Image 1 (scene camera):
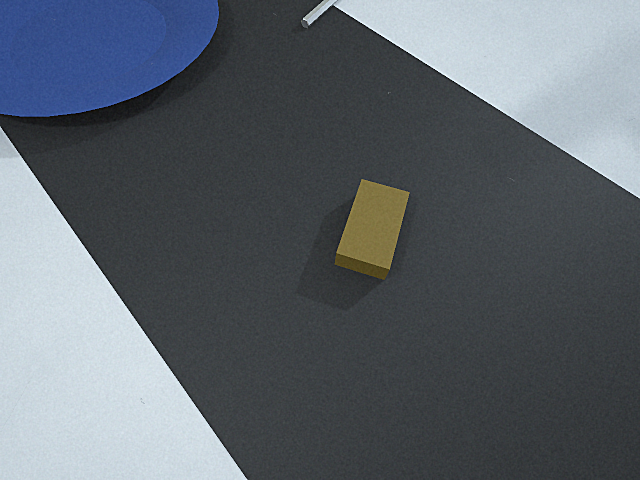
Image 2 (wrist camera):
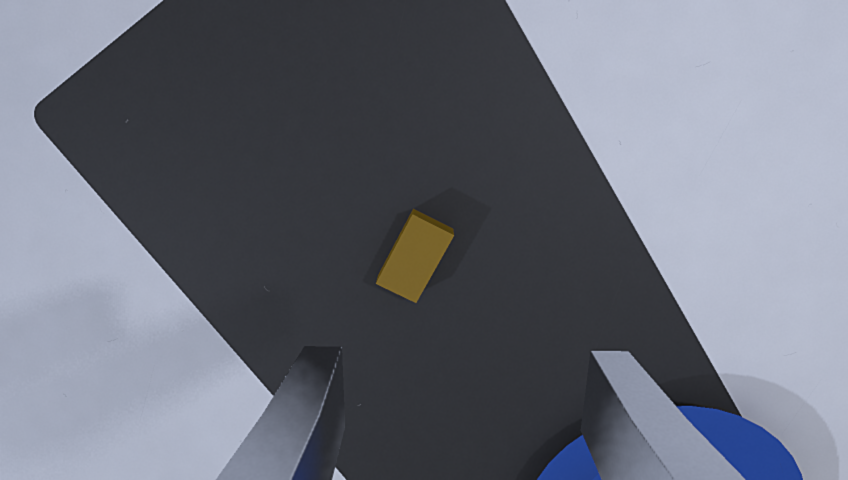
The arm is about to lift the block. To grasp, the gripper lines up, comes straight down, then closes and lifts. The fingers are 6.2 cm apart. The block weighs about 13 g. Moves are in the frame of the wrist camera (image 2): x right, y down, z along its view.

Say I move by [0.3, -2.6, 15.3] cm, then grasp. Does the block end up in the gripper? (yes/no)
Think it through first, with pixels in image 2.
Open fingertips: [391, 261] and [503, 263]
Their height above the table: 0.8 cm
Way in: a finger hits the block at [390, 284].
Answer: no

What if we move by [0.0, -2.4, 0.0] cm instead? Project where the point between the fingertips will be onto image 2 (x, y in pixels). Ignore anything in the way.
[464, 295]

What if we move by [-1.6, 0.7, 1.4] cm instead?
[404, 401]
